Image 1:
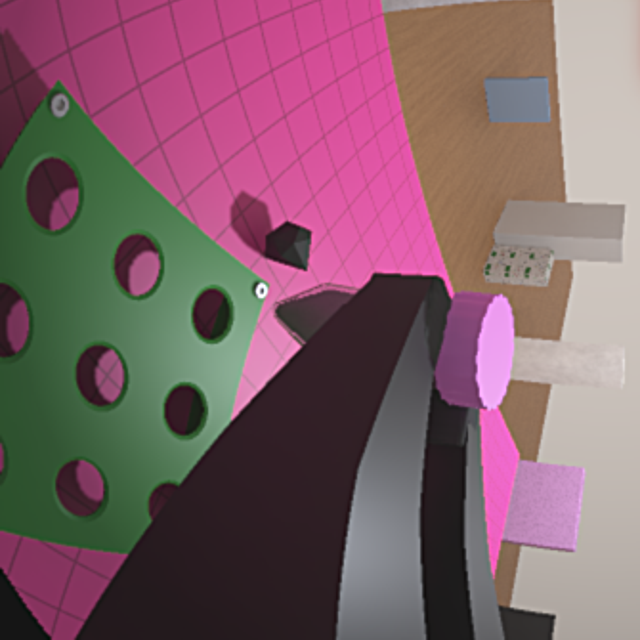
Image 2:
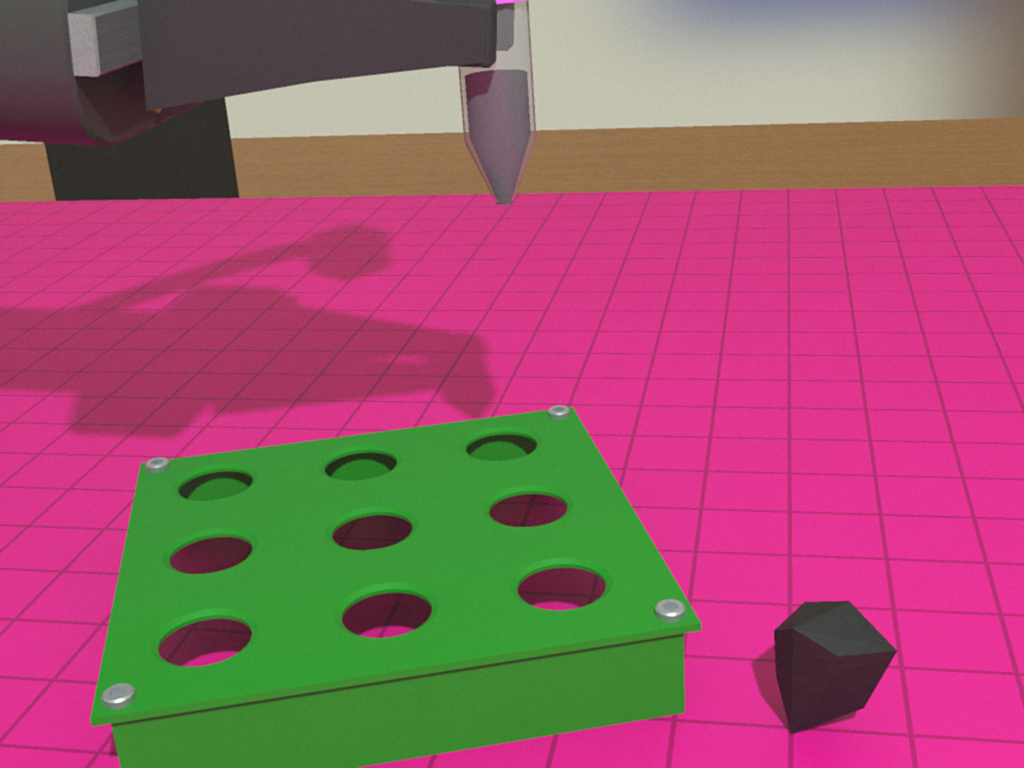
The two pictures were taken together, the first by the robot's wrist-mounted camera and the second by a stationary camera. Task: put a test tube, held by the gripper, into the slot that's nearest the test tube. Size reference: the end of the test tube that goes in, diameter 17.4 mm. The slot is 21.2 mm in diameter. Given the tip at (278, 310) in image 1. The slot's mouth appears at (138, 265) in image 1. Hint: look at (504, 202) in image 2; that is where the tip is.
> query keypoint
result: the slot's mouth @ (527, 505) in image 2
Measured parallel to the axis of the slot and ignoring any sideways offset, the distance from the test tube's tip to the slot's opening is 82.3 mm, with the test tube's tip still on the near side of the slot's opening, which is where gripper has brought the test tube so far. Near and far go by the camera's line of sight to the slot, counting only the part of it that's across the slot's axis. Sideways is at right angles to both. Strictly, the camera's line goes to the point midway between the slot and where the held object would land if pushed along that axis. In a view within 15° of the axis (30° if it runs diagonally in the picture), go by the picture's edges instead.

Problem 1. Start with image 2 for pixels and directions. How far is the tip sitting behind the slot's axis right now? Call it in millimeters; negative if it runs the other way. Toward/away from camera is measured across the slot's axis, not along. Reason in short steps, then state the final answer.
Image 2: tip at (504, 202), slot at (527, 505)
Image 1: tip at (278, 310), slot at (138, 265)
Let g be the gap along the axis, d the offset away from image 2's camera, and s the offset to the right in image 2
s ≈ -0.7 mm
In image 2 it looks 74.0 mm out along the axis: 0.89 g + 0.46 d = 74.0
In image 1 it looks 35.7 mm out along the axis: 0.45 g - 0.83 d + 0.33 s = 35.7
Solving: g = 82.4 mm, d = 1.4 mm
Final answer: 1.4
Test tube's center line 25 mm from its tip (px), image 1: (359, 329)
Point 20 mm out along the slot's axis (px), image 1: (162, 274)
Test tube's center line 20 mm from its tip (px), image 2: (499, 120)
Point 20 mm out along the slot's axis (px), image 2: (523, 437)
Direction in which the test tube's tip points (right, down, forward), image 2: [0.07, 0.93, 0.37]
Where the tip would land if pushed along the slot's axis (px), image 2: (524, 503)
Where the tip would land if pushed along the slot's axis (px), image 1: (134, 264)
